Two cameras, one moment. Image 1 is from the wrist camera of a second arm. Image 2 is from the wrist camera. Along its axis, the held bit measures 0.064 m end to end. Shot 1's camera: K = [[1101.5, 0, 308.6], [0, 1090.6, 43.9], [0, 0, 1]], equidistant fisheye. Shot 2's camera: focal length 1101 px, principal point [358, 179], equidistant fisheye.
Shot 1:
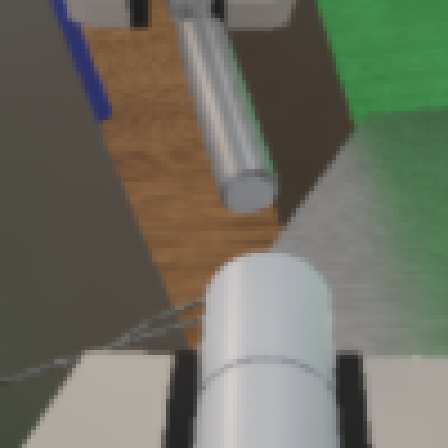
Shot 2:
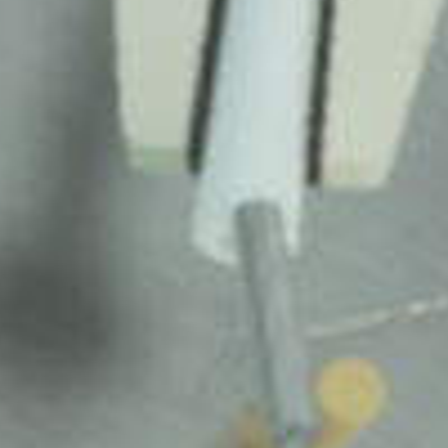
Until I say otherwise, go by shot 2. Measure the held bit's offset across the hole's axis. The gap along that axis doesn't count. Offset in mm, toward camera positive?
11.9 mm

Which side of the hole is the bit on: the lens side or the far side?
the lens side

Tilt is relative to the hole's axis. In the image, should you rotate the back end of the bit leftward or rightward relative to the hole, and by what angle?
Leftward, 12°

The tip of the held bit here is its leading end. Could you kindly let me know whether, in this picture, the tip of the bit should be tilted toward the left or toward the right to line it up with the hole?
The tip should be tilted toward the right.

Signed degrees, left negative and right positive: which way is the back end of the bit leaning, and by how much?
+12°

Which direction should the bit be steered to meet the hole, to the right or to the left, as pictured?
It should be steered to the left.

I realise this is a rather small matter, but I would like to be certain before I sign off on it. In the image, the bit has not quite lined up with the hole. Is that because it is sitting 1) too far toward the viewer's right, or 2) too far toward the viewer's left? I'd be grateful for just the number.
1

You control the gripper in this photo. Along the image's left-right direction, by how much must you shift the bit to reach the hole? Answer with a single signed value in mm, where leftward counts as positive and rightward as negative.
+0.9 mm

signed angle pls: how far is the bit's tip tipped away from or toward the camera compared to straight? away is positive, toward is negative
+14°

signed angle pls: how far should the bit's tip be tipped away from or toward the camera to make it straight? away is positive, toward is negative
-14°

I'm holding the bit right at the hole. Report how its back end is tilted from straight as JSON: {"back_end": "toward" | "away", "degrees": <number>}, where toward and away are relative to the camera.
{"back_end": "toward", "degrees": 14}
